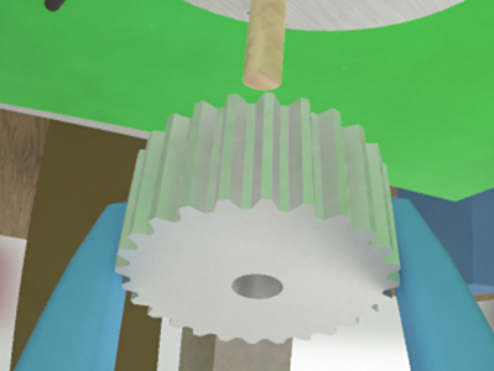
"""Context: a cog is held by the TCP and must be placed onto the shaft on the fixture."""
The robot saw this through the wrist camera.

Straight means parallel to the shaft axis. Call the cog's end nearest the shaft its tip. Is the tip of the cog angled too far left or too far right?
Too far left

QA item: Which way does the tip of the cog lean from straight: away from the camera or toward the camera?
The tip leans 21° away from the camera.

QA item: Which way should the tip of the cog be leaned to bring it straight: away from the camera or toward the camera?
The tip should be leaned 21° toward the camera.

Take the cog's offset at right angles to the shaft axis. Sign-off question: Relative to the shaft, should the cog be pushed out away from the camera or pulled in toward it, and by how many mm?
Out away from the camera, 2.7 mm

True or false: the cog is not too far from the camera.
True

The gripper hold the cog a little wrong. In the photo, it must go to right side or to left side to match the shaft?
Left side
